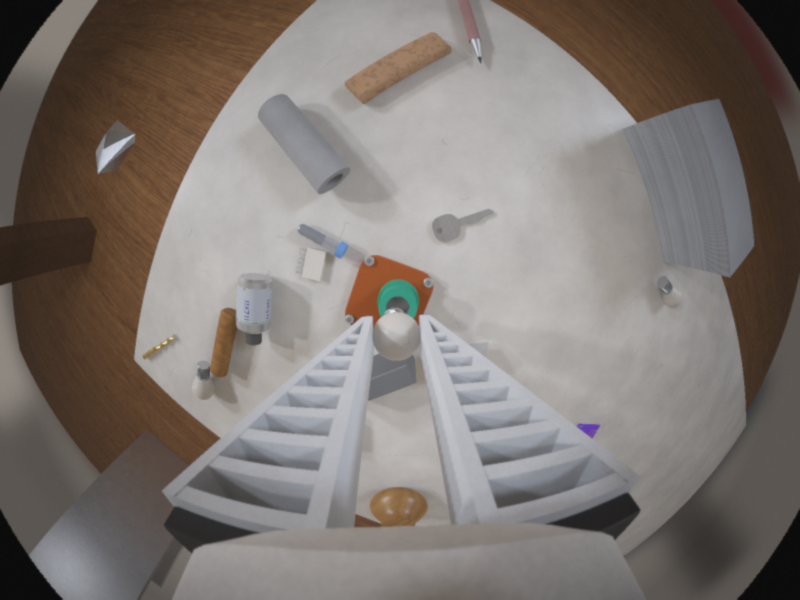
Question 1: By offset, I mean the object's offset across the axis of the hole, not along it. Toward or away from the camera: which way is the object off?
Away from the camera

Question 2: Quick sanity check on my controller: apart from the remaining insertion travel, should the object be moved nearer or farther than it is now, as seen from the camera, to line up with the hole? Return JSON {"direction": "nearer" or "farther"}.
{"direction": "nearer"}

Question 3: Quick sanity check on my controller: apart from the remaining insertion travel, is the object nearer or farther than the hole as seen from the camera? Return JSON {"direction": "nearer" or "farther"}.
{"direction": "farther"}

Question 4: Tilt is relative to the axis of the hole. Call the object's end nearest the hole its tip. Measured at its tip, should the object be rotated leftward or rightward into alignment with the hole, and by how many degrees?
Rightward, 4°

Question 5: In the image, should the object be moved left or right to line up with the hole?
Right

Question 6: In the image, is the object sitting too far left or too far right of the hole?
Left
